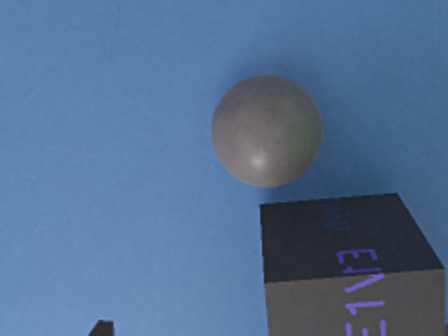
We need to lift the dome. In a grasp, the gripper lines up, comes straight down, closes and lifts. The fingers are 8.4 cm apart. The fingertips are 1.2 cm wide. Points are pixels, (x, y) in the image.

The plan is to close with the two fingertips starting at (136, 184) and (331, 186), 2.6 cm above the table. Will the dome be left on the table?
Yes
